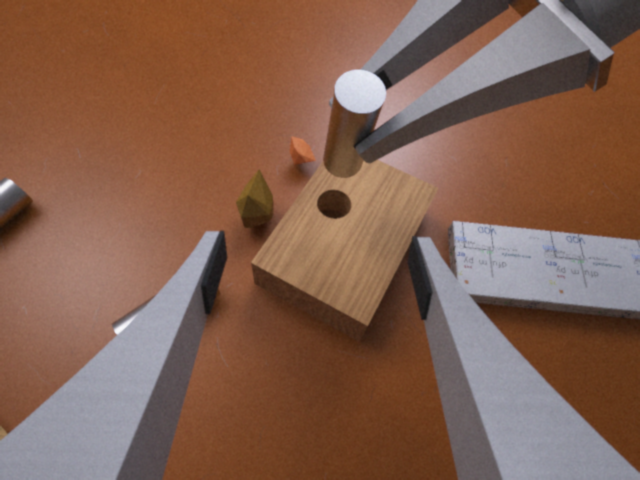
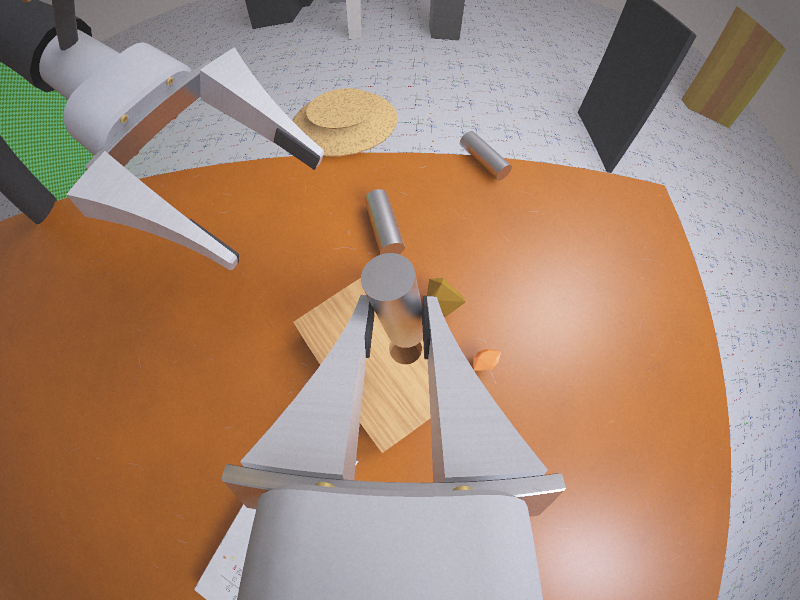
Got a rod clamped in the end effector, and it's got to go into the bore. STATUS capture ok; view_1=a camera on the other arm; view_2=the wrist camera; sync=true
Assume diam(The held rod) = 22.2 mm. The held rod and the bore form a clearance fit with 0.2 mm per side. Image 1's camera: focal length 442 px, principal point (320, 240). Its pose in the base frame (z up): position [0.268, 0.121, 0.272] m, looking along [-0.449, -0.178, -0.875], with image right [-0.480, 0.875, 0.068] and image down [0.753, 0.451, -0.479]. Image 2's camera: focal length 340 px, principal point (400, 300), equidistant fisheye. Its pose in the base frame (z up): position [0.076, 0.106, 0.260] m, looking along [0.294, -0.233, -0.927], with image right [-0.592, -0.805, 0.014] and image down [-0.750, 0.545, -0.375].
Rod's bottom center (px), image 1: (342, 160)
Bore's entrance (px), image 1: (334, 203)
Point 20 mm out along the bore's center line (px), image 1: (337, 185)
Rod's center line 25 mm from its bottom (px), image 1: (349, 135)
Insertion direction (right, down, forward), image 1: [-0.07, 0.48, 0.88]
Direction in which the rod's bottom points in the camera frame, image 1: [-0.08, 0.32, 0.94]
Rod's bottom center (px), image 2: (406, 328)
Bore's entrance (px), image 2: (405, 348)
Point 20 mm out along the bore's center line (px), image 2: (406, 340)
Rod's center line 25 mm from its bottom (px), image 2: (400, 311)
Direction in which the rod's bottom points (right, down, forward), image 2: [0.14, 0.43, 0.89]
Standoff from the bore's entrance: 45.8 mm
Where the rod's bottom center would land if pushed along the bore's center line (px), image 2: (404, 348)
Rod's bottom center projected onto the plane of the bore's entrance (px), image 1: (334, 205)
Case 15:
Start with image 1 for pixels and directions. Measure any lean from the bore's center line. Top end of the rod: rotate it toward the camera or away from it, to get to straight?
Away
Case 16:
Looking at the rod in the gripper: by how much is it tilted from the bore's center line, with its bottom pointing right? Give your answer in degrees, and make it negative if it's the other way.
-2
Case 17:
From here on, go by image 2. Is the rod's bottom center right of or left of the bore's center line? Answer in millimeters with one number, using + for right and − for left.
-0.9
